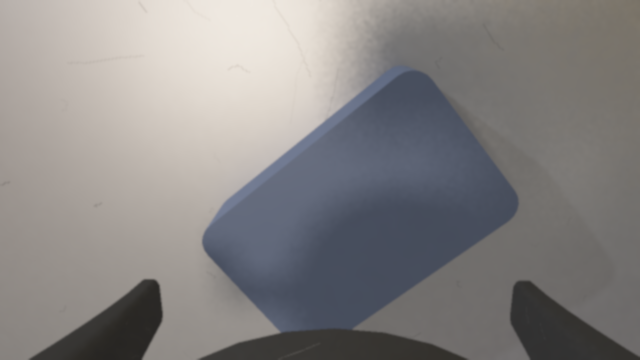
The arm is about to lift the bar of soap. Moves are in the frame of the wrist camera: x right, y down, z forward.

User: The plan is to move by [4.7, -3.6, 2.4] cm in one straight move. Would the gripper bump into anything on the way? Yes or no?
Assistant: Yes

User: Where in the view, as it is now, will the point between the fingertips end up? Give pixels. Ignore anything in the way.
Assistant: [492, 159]
